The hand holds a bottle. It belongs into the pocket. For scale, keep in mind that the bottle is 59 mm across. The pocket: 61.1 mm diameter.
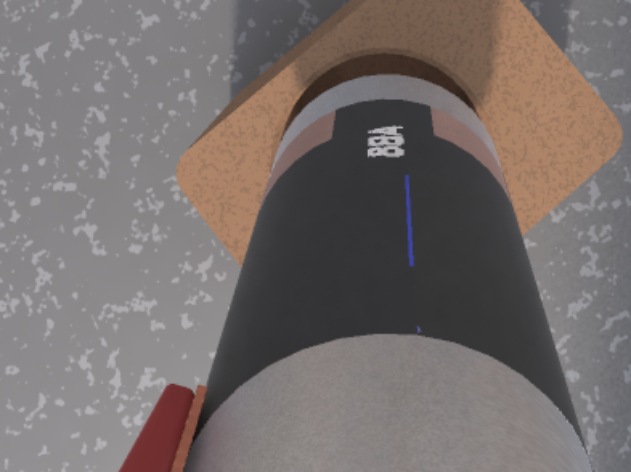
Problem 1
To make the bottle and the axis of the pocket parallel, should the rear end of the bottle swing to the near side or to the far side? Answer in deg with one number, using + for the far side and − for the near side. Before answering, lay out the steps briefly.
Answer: Leading end at x=386, y=180
50 mm back along its center line: x=386, y=322
If it were straight, that would be at x=387, y=271
The difference has a component of 53.1 px to the far side
At about 5.5 px/mm, that's 53.1 / 5.5 = 9.7 mm
Its rear end leans asin(9.7 / 50) = 11° that way, so its leading end points to the near side
So: -11
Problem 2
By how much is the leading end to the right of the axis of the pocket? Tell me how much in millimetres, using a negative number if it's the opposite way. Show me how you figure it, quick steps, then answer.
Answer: Leading end at x=386, y=180, pocket at x=383, y=162
Gap along the axis ≈ 20.0 mm
Pushed straight in, it lands at x=386, y=156
Its miss has a component of 2.8 px right
Scale that way ≈ 3.48 px/mm
Offset = 2.8 / 3.48 = 0.8 mm
So: 0.8
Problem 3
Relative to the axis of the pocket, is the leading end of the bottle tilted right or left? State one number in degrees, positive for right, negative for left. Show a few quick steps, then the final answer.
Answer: Leading end at x=386, y=180
50 mm back along its center line: x=386, y=322
If it were straight, that would be at x=387, y=271
The difference has a component of 0.1 px left
At about 5.24 px/mm, that's 0.1 / 5.24 = 0.0 mm
Its rear end leans asin(0.0 / 50) = 0° that way
So: 0
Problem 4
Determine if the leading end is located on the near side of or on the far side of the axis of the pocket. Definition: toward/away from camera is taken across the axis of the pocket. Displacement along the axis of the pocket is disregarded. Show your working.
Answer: Leading end at x=386, y=180, pocket at x=383, y=162
Gap along the axis ≈ 20.0 mm
Pushed straight in, it lands at x=386, y=156
Its miss has a component of 6.5 px to the near side
Scale that way ≈ 3.59 px/mm
Offset = 6.5 / 3.59 = 1.8 mm
So: near side
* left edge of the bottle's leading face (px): x=281, y=180
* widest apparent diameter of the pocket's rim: 219 px
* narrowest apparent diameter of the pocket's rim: 211 px
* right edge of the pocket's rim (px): x=489, y=162
